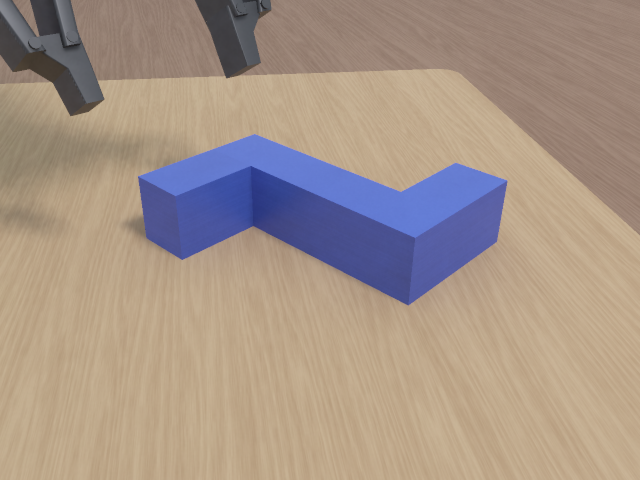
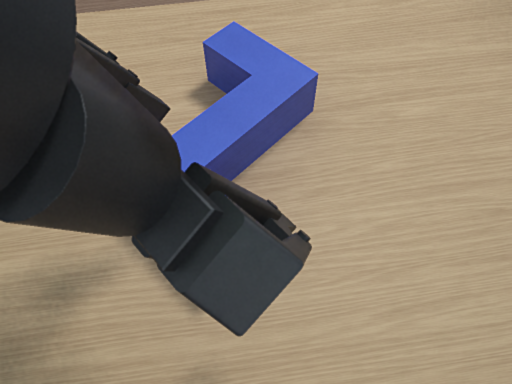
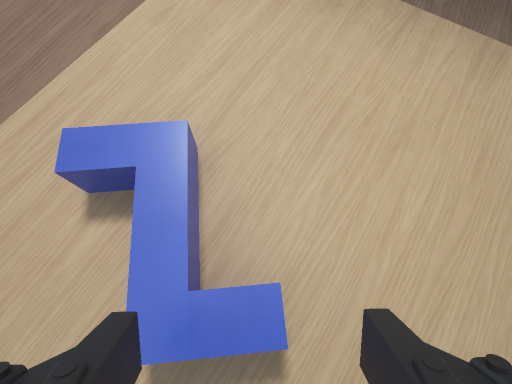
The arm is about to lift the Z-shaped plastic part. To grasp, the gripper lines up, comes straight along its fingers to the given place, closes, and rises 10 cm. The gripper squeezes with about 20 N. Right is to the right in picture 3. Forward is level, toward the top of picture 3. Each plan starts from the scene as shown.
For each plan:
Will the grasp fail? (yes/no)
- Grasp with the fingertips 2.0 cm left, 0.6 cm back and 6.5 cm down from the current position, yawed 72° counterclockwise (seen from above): no
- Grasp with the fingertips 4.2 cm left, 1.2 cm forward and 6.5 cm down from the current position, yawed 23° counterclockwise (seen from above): yes
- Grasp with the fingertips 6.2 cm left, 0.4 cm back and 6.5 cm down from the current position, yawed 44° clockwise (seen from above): yes
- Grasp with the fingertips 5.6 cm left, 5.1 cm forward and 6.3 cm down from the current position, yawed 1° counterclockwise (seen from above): no
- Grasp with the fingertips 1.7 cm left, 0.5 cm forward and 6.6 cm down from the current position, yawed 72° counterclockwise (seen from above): no
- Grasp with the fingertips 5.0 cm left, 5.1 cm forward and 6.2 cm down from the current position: no
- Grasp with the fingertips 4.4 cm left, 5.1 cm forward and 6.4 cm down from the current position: no
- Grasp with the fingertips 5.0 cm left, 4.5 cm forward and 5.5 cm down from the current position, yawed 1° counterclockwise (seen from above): no
